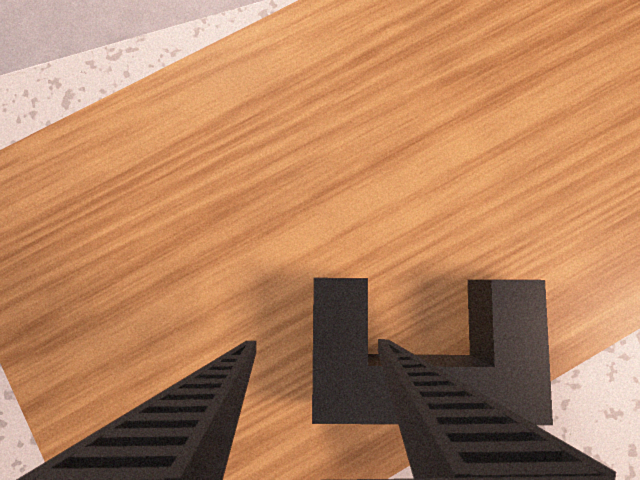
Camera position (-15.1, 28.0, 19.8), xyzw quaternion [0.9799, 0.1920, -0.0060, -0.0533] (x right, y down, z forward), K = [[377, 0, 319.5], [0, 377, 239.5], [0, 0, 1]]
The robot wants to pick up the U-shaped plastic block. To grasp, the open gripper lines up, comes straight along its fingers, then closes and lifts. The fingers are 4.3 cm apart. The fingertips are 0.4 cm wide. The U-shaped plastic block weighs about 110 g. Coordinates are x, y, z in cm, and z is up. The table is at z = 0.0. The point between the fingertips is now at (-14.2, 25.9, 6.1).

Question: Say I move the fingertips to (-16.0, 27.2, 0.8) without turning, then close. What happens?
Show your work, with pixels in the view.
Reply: Open fingertips: (250, 287) and (336, 286)
Their height above the table: 0.8 cm
Way in: a finger hits the U-shaped plastic block at (344, 303).
Answer: A finger hits the U-shaped plastic block on the way in.

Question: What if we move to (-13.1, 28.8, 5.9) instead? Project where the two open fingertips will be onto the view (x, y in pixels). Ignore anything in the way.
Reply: (315, 279) and (432, 278)

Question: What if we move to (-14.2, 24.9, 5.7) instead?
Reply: (247, 369) and (366, 368)

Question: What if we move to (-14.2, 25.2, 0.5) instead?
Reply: (269, 339) and (354, 338)

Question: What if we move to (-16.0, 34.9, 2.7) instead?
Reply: (307, 135) and (398, 134)

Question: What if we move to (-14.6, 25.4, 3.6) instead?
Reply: (251, 341) and (354, 340)

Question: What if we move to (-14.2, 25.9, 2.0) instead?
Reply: (270, 330) and (363, 329)

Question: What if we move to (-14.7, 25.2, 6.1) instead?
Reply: (236, 357) and (358, 356)

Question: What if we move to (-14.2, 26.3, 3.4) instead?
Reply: (270, 325) and (370, 324)
